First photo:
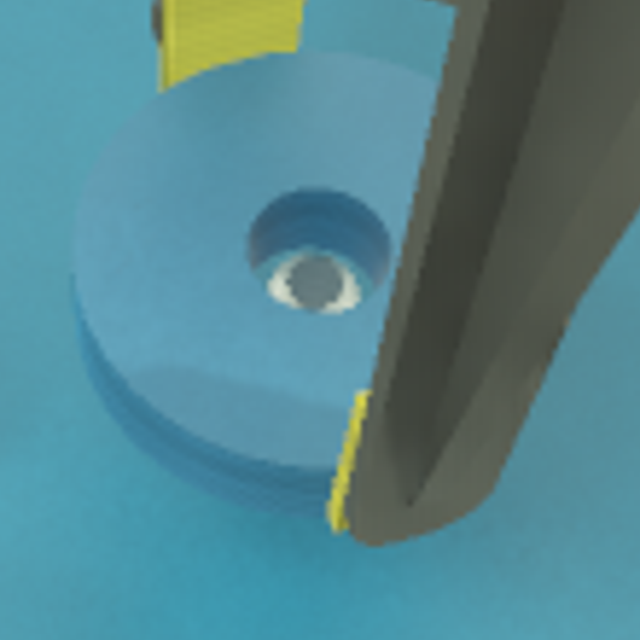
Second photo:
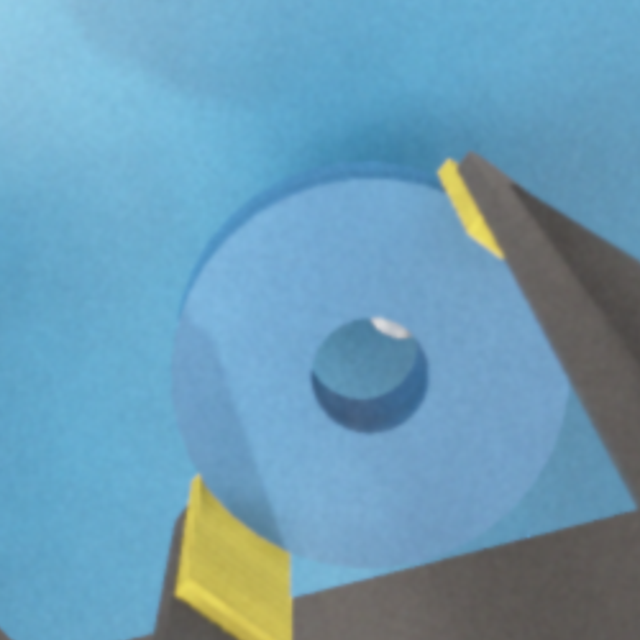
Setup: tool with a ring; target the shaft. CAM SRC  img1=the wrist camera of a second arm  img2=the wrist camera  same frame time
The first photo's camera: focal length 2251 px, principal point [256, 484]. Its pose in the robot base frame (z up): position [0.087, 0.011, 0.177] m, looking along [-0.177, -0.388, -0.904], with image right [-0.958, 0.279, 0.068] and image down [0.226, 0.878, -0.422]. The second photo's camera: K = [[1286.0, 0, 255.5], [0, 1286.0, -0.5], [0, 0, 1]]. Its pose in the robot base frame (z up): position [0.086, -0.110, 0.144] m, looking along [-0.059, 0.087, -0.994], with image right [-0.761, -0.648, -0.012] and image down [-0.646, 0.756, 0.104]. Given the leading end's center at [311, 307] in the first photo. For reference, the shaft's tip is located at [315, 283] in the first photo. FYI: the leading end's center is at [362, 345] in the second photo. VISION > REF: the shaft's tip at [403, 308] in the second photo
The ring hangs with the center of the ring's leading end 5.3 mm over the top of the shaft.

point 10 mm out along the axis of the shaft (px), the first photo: [325, 224]
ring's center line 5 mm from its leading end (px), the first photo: [315, 276]
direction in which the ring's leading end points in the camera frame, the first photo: [-0.06, 0.45, 0.89]
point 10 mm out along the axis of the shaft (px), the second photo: [413, 340]
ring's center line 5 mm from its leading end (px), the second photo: [366, 361]
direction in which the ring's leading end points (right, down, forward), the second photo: [-0.01, -0.08, 1.00]
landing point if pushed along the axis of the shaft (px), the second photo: [358, 327]
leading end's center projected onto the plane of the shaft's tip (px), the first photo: [305, 337]
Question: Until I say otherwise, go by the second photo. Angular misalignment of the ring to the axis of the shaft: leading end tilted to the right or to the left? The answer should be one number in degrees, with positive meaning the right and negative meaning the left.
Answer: -1.6
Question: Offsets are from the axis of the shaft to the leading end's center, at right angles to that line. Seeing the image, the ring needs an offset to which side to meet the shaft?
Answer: The right
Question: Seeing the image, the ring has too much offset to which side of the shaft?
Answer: The left
